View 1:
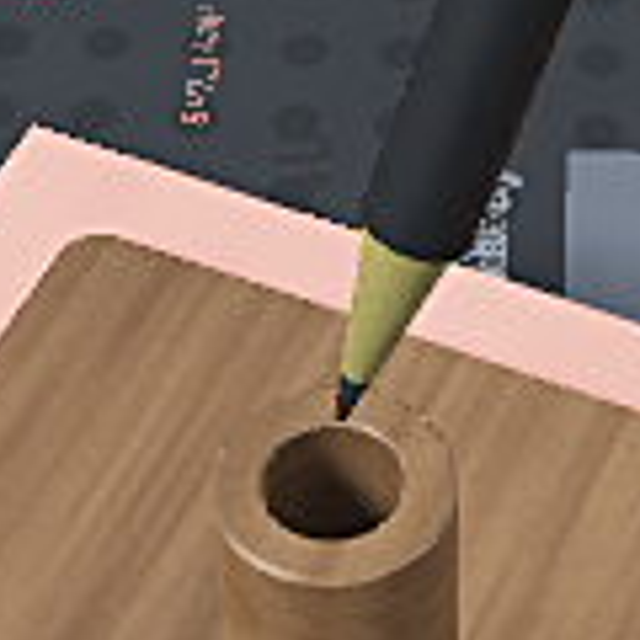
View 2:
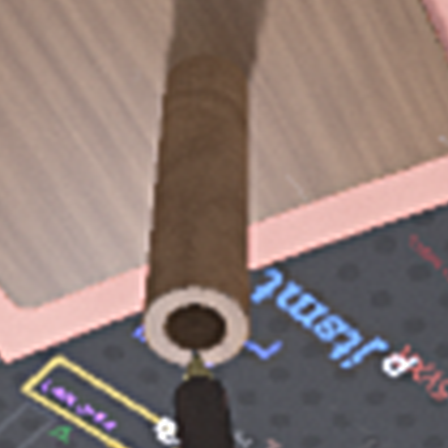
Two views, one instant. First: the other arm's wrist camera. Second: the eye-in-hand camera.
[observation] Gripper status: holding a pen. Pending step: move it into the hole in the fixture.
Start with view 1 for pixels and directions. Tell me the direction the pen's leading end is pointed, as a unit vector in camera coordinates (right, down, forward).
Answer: [-0.34, 0.72, 0.61]

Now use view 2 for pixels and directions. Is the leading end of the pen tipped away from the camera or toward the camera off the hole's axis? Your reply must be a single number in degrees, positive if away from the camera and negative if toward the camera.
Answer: +20

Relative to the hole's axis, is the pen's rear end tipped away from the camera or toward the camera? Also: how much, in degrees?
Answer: Toward, 20°

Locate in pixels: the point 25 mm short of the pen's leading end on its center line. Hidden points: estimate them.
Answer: [203, 424]

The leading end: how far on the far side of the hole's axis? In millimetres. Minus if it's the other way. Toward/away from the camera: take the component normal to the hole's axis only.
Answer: -1

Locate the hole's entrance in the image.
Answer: [195, 328]

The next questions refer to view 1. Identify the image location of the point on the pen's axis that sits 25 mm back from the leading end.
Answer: [456, 122]

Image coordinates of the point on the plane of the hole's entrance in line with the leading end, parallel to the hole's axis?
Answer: [343, 475]

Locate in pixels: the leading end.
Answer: [339, 418]

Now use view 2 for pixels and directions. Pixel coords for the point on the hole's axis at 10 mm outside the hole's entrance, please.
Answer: [193, 373]

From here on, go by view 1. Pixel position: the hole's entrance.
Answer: [333, 480]

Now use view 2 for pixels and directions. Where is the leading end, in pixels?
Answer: [195, 351]

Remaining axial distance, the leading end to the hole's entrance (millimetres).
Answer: 6 mm

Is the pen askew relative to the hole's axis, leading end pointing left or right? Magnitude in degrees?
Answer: Left, 4°

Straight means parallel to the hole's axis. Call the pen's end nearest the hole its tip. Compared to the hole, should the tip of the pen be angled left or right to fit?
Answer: Right.

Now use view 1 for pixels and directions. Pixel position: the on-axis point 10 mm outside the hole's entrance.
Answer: [327, 386]

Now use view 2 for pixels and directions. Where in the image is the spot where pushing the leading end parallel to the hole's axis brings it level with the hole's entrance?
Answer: [196, 324]

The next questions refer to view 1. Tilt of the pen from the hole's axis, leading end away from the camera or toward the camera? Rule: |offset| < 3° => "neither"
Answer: Toward
